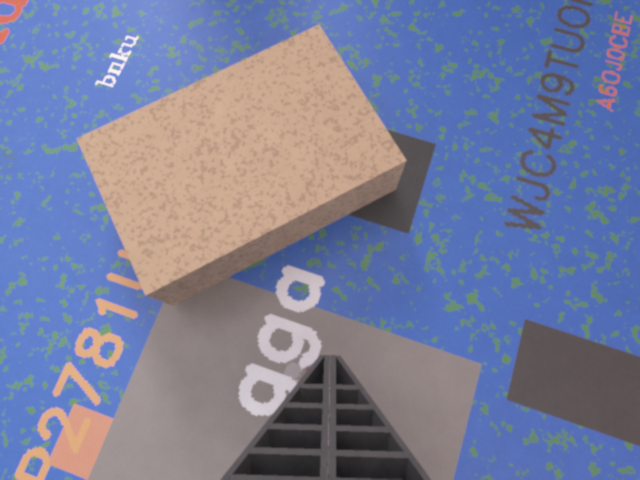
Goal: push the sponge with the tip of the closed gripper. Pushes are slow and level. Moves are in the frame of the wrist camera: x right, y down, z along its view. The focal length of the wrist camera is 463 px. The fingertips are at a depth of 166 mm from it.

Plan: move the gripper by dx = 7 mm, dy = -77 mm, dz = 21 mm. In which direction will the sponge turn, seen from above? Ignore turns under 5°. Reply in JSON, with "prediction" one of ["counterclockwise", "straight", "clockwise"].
{"prediction": "counterclockwise"}
